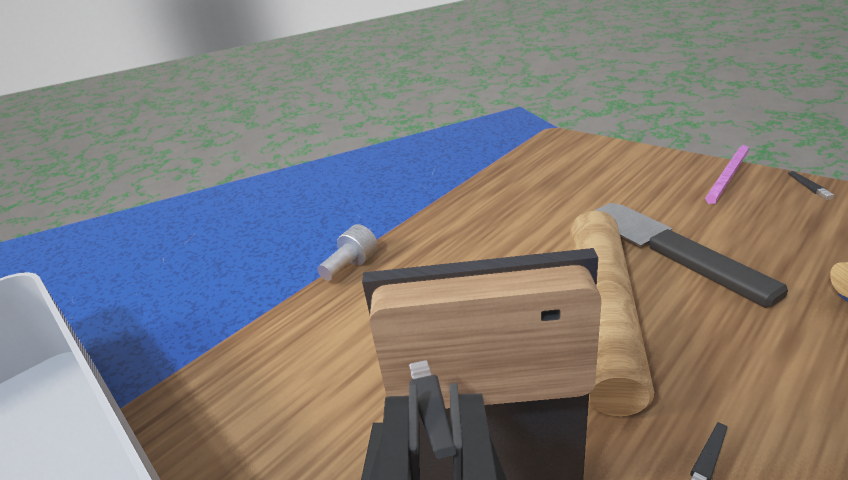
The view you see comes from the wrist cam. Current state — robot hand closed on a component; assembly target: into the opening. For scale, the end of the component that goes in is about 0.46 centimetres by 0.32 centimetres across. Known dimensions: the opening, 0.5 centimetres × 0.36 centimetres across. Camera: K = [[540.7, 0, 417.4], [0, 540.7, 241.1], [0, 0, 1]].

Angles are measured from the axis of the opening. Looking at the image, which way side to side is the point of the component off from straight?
Left
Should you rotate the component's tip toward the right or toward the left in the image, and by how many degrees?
Toward the right, 11°
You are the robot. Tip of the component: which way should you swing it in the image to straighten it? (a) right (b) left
a
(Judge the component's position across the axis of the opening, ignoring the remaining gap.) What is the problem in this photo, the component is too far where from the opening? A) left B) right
A
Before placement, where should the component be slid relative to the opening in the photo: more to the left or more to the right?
It should be slid more to the right.
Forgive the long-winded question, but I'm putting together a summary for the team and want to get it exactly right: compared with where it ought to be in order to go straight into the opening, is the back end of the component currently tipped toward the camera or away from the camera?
Toward
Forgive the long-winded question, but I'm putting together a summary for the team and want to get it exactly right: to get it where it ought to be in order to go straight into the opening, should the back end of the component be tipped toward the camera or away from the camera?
Away
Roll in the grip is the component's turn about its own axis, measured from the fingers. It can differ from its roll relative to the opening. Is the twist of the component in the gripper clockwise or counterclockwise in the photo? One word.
counterclockwise
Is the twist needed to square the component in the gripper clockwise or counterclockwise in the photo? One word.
clockwise
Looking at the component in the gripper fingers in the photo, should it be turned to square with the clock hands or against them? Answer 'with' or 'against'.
with
